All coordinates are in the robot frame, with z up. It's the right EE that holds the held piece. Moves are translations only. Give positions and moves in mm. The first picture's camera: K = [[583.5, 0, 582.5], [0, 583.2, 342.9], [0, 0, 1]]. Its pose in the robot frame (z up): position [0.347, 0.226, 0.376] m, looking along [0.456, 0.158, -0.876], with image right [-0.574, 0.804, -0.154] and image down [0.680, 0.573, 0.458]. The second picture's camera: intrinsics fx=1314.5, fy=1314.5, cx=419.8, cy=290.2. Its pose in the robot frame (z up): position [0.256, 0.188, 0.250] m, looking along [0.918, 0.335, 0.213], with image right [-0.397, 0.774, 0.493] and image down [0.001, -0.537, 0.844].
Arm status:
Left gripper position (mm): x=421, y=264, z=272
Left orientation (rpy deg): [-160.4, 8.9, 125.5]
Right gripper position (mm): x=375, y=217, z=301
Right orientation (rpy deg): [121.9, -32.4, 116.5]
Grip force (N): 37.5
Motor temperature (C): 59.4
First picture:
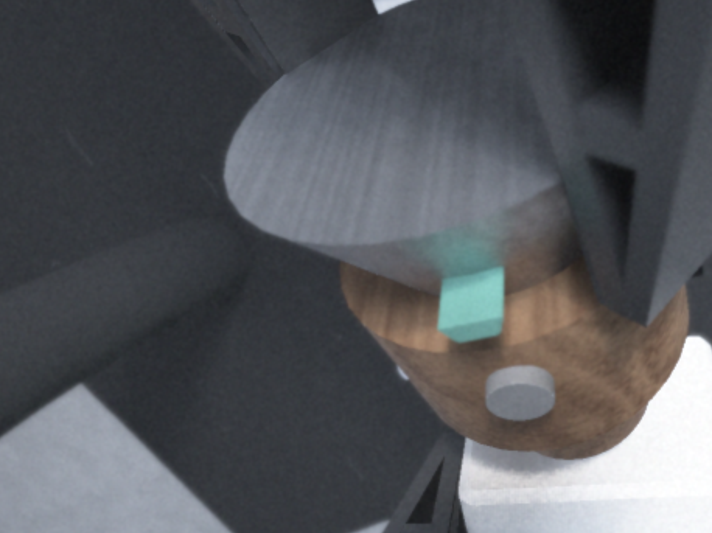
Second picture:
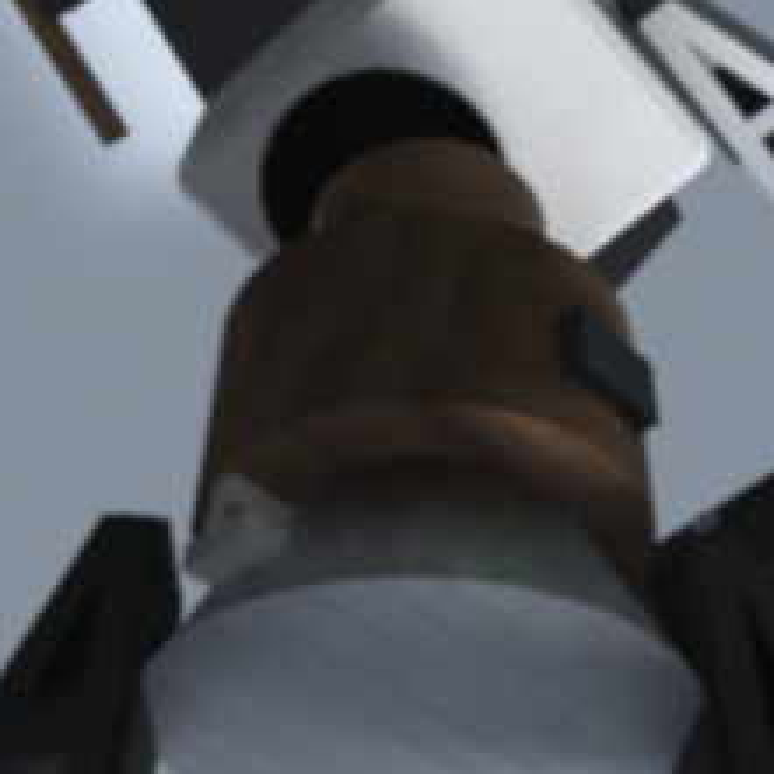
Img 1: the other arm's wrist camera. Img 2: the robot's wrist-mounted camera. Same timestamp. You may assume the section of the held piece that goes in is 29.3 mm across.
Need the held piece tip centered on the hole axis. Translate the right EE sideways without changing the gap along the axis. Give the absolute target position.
x=376, y=213, z=296
